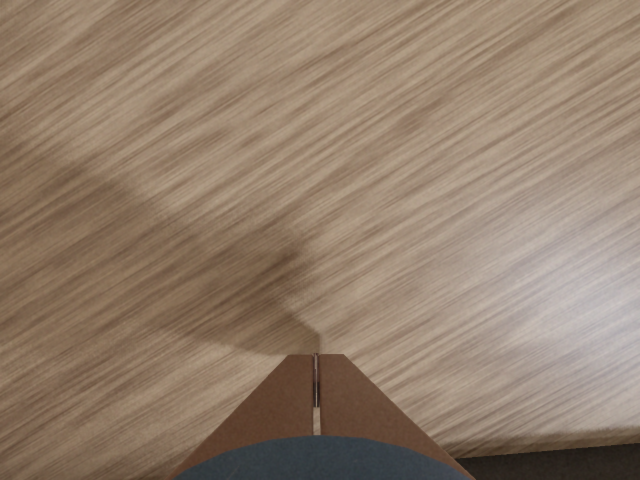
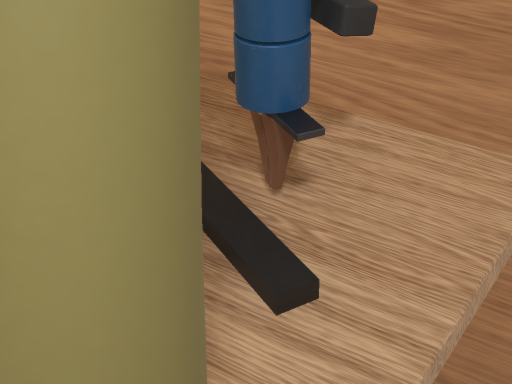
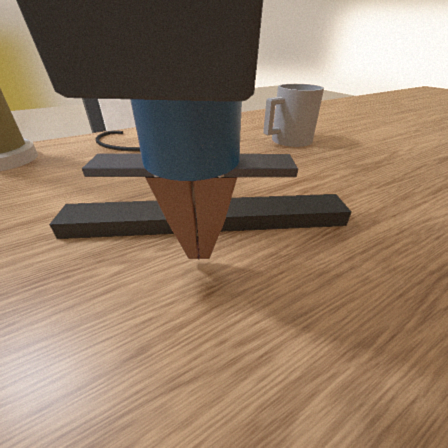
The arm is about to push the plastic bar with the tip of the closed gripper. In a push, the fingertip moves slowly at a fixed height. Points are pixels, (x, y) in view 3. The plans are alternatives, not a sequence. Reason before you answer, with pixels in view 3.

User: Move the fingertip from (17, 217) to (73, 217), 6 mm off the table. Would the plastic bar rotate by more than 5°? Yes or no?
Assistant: Center of mass: (206, 214)
The line of the push goes through the center of mass.
That leaves almost no lever to turn it.
Answer: No

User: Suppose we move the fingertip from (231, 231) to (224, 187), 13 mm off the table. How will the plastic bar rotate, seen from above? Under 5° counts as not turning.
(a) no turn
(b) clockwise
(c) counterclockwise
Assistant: Center of mass: (206, 214)
Looking along the push, its line passes 21 mm right of the center of mass.
Pushing on the right turns it counterclockwise.
Answer: c

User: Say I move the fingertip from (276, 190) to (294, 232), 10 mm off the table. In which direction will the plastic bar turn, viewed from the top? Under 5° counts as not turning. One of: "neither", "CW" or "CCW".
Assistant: Center of mass: (206, 214)
Looking along the push, its line passes 79 mm left of the center of mass.
Pushing on the left turns it clockwise.
Answer: CW

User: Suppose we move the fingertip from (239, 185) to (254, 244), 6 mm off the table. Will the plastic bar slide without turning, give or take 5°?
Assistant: Center of mass: (206, 214)
Looking along the push, its line passes 41 mm left of the center of mass.
Pushing on the left turns it clockwise.
Answer: No
